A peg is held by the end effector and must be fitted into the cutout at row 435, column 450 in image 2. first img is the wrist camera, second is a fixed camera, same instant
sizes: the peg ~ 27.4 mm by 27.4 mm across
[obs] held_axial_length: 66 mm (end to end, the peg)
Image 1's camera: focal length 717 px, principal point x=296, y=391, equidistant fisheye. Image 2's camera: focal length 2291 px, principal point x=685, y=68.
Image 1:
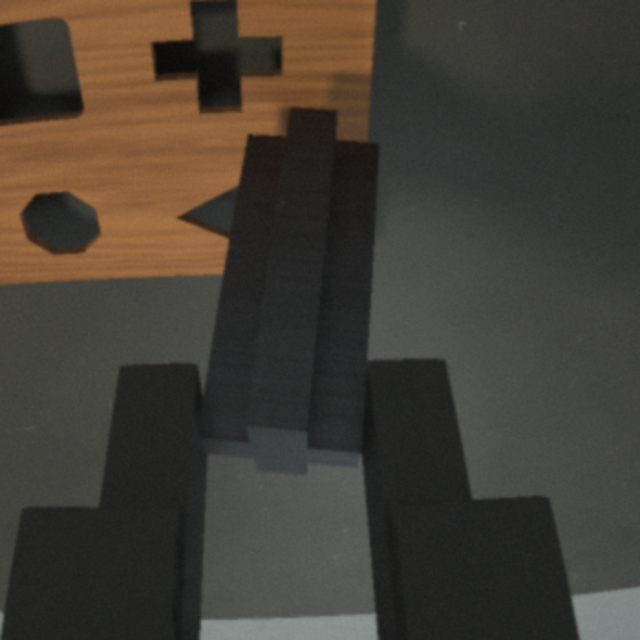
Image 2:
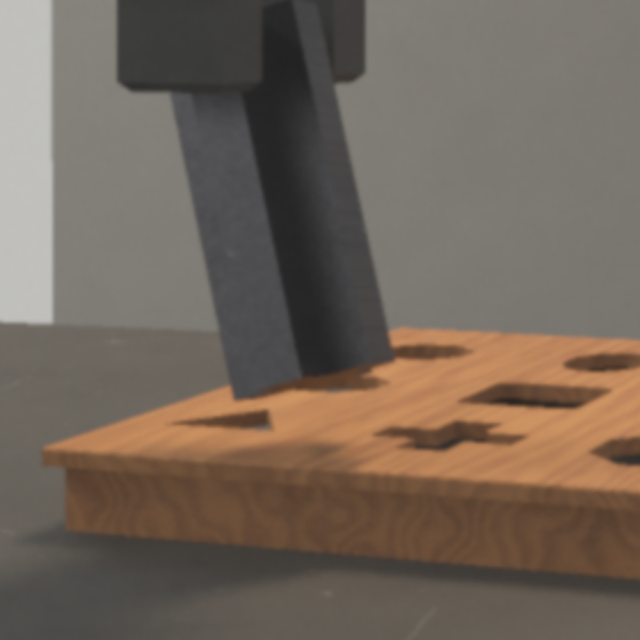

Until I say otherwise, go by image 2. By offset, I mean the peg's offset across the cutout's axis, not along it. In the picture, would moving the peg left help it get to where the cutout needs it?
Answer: No

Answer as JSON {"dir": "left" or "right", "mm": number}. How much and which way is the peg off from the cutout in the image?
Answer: {"dir": "left", "mm": 24.0}

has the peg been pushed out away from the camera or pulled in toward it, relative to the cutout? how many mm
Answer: pulled in toward the camera, 11.0 mm

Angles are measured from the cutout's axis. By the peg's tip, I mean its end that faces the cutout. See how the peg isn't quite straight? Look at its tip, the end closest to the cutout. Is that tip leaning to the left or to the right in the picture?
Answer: Right

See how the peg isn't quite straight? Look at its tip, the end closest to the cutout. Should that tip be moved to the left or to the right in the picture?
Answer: Left

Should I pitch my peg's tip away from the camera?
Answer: Yes.
